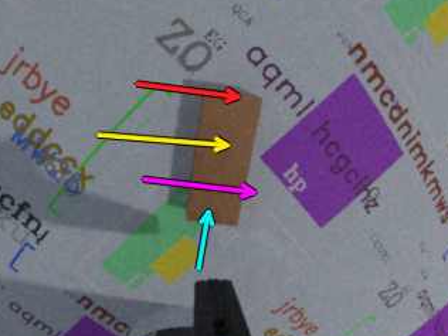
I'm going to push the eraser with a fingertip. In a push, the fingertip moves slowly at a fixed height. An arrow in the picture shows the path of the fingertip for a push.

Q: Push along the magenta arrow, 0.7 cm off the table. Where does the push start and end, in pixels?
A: From (143, 179) to (253, 192)

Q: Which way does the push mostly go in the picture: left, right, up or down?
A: right

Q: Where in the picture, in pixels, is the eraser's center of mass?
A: (221, 157)

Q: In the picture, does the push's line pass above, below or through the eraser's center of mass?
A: Below it

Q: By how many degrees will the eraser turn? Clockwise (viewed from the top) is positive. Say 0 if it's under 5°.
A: -55
